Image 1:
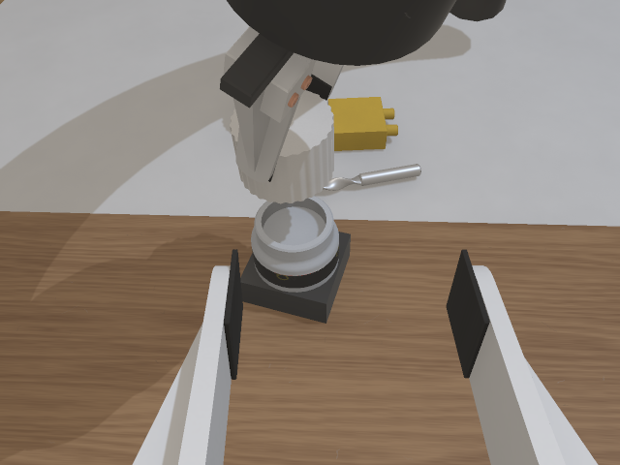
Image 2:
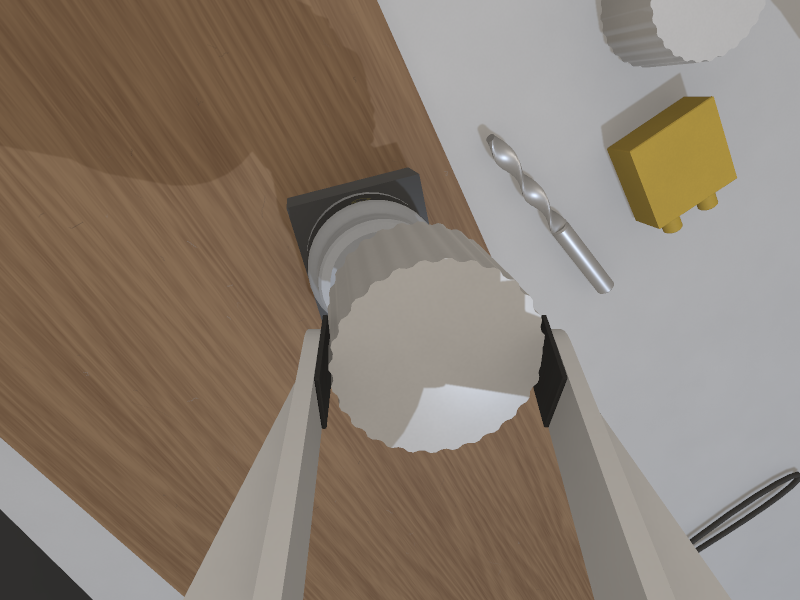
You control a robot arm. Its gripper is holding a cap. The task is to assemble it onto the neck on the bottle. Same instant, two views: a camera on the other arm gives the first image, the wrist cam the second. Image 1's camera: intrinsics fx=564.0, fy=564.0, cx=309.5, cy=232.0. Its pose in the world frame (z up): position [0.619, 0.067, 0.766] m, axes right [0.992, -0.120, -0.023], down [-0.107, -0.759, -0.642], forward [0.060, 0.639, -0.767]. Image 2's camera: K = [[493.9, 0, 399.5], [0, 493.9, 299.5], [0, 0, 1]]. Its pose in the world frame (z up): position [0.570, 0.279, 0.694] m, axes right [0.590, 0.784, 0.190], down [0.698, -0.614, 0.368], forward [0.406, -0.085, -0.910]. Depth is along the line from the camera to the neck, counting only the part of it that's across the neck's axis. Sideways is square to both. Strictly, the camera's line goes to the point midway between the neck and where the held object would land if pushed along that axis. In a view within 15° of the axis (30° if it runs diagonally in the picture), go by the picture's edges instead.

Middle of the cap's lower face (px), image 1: [286, 167]
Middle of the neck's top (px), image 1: [293, 219]
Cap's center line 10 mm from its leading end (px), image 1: [285, 152]
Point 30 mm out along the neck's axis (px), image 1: [291, 179]
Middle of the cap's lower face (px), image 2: [415, 307]
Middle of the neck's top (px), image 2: [383, 282]
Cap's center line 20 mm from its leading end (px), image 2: [430, 340]
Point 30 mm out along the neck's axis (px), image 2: [400, 318]
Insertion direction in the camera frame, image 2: [-0.19, -0.37, 0.91]
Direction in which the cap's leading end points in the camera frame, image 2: [-0.14, -0.38, 0.92]
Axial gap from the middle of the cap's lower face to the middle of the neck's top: 33 mm
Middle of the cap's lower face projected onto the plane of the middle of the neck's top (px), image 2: [393, 268]
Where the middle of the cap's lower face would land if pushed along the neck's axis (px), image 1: [290, 212]
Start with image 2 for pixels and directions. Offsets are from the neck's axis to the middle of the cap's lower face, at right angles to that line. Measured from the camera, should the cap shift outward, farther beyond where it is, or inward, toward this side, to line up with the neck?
Outward
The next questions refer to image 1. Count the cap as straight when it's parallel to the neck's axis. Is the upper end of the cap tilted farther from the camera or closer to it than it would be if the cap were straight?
closer
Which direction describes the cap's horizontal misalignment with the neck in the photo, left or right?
Left
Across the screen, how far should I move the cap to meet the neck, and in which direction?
2 mm to the right
